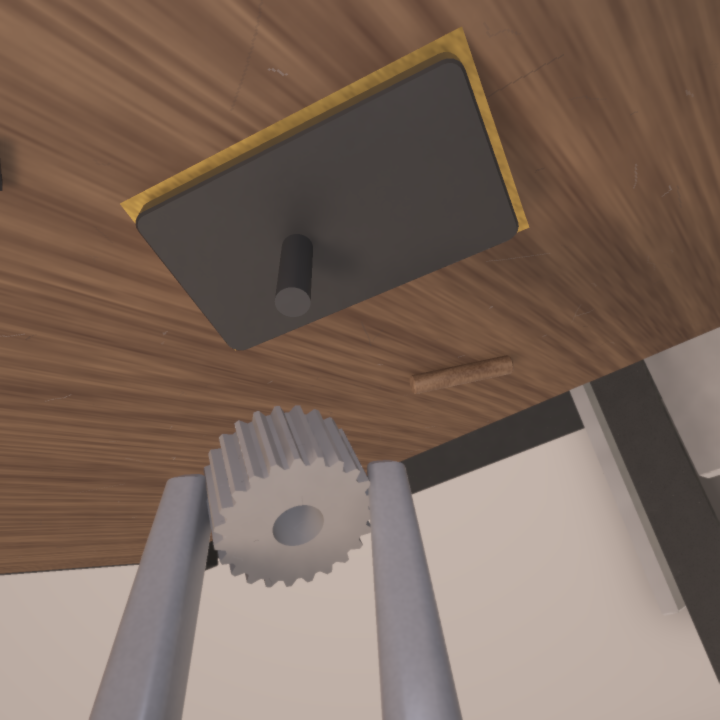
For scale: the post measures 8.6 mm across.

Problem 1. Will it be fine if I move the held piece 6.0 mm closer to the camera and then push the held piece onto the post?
Not yet. Tilt the held piece's tail end 15 deg left and 12 deg farther from the camera, pivoting on its leading end. Then make that move, and push it straight on.
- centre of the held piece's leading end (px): (279, 468)
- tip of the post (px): (292, 302)
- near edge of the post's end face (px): (293, 287)
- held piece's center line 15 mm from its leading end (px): (297, 523)
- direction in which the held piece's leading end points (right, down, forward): [-0.31, -0.46, 0.83]
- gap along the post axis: 46.3 mm
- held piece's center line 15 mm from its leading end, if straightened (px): (273, 537)
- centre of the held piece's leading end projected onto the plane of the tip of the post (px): (291, 322)
